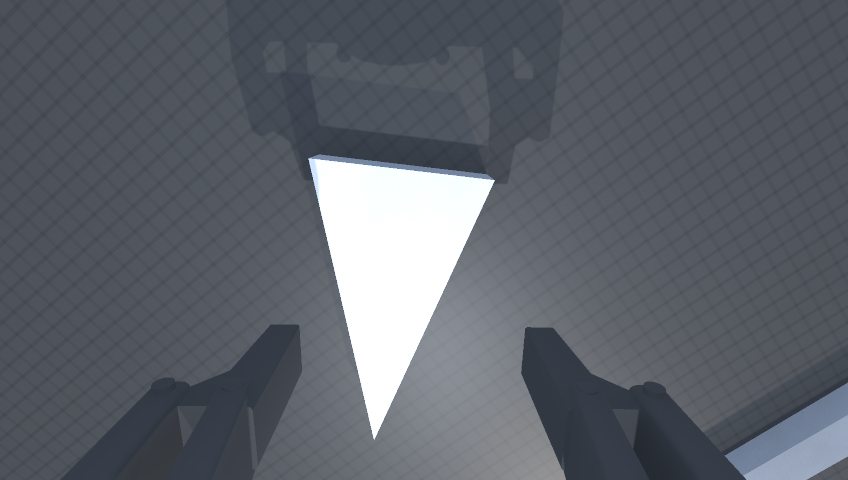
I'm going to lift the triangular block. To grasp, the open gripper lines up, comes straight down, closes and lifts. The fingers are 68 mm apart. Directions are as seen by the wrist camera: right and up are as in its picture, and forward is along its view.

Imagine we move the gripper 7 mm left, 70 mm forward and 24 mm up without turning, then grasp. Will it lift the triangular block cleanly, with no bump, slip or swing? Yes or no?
Yes

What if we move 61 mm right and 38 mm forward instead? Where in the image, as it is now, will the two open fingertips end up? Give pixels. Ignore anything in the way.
(483, 324) and (655, 326)
